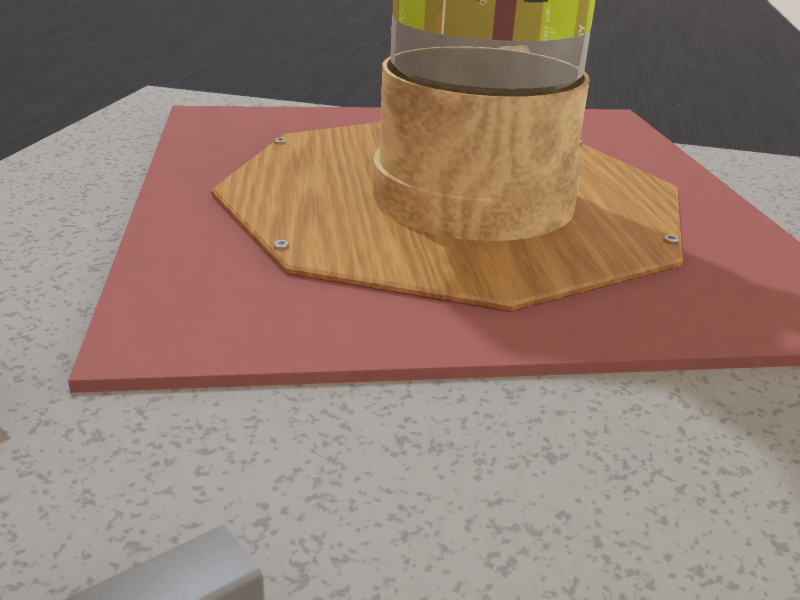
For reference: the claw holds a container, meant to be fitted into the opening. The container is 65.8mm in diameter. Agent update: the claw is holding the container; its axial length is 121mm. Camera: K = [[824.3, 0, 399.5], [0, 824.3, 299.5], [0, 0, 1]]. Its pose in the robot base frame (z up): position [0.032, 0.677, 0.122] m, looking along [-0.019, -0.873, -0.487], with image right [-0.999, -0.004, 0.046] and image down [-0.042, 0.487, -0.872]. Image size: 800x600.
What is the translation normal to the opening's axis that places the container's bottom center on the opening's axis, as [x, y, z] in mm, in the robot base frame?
[0.2, -0.1, 0.0]
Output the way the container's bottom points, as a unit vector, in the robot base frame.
[0.00, 0.00, -1.00]
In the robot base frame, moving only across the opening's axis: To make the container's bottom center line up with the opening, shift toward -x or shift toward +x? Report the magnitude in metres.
+x, 0.0002 m
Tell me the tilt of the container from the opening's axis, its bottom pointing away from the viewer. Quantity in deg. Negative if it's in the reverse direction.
0
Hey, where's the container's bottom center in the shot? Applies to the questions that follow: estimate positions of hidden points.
(485, 69)
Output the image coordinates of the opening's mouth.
(485, 69)
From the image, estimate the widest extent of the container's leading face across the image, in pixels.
181 px
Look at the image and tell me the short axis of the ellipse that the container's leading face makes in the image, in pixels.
43 px
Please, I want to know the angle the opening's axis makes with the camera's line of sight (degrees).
77°
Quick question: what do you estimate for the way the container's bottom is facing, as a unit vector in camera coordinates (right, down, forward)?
[-0.05, 0.87, 0.49]
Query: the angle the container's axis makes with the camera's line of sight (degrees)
77°
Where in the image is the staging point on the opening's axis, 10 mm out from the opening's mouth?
(488, 39)
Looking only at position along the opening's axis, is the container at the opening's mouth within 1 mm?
yes
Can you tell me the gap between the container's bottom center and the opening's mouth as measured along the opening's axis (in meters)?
0.0002 m
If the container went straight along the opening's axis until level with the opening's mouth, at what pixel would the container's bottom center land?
(485, 69)
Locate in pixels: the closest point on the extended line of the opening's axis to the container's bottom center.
(485, 68)
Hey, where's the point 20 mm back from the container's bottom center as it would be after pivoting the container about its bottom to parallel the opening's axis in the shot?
(491, 8)
